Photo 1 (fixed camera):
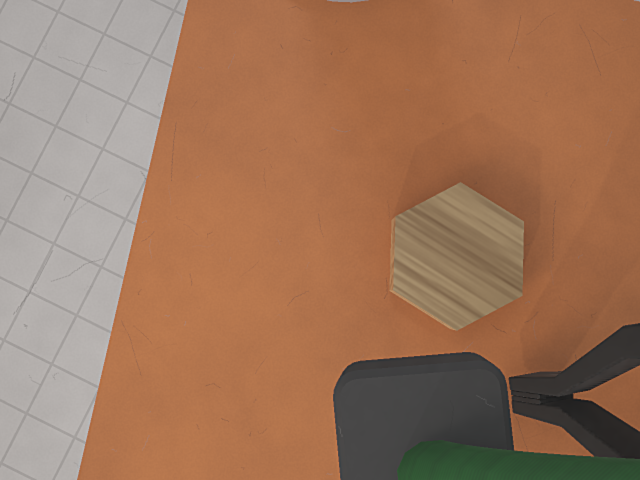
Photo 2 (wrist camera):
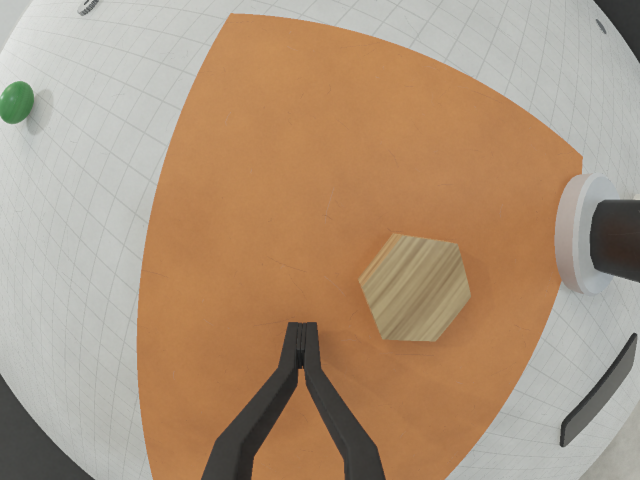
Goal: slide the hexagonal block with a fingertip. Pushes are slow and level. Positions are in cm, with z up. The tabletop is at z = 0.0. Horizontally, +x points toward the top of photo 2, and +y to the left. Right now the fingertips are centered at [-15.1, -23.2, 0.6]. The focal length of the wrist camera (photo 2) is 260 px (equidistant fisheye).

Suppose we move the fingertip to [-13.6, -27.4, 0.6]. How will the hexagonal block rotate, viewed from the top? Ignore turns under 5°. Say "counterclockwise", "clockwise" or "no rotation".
no rotation

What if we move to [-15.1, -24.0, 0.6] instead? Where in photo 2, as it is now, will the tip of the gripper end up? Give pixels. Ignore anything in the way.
[319, 333]

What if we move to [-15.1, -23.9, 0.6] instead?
[317, 333]
